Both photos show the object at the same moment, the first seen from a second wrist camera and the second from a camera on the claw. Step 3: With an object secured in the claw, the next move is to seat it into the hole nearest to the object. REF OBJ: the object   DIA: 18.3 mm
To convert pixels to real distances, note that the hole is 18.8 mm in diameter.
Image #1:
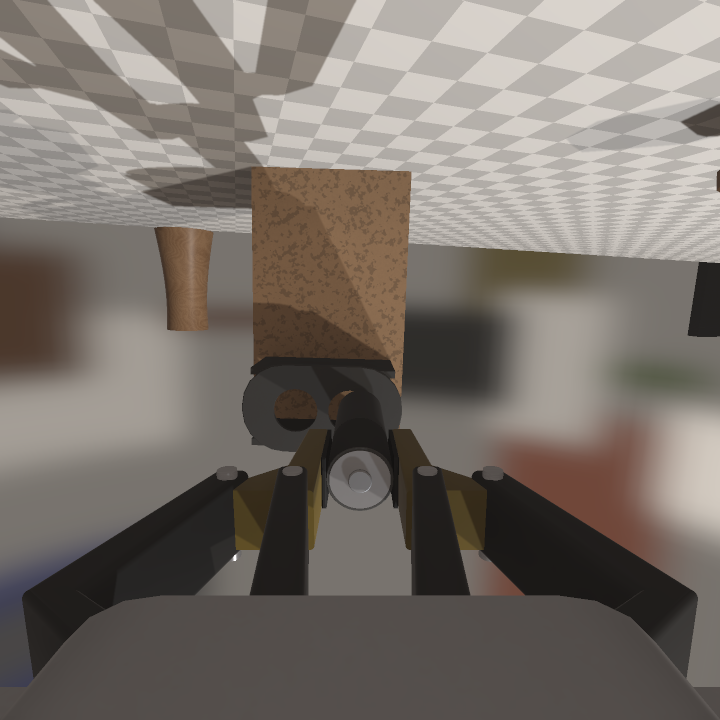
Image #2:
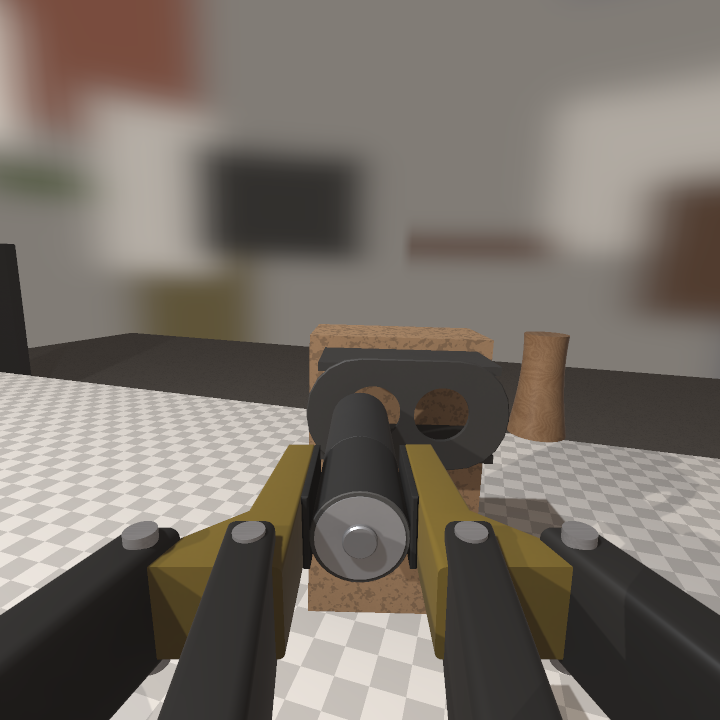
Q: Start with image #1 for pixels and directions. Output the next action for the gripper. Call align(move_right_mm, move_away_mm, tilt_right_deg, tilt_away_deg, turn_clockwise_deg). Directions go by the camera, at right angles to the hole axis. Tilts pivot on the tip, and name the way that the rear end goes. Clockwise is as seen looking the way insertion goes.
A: align(-4.2, 1.3, 0, 0, 0)

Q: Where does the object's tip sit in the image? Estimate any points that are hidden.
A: [359, 411]

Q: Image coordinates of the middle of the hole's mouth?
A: [349, 412]

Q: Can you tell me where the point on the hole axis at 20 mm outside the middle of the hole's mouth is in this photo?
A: [348, 427]

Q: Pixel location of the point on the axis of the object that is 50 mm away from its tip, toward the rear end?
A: [359, 458]

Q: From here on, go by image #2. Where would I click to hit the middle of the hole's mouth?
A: [372, 413]

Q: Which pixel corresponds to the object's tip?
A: [360, 419]

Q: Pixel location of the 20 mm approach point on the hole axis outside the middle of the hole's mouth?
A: [374, 435]

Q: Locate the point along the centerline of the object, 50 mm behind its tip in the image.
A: [360, 496]

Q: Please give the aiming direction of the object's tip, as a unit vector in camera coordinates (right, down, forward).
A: [0.00, -0.19, 0.98]

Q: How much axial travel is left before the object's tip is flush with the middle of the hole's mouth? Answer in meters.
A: 0.0026 m

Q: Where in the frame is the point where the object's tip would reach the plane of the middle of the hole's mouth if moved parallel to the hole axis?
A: [360, 416]

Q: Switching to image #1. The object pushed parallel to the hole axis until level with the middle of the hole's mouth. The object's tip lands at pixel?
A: [359, 409]

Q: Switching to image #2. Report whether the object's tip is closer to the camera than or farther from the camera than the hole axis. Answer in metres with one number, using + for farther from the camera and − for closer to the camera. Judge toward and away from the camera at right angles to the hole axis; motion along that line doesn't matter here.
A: 0.0009

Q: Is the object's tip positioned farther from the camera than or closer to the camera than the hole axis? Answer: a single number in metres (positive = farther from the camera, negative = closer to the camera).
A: 0.0009
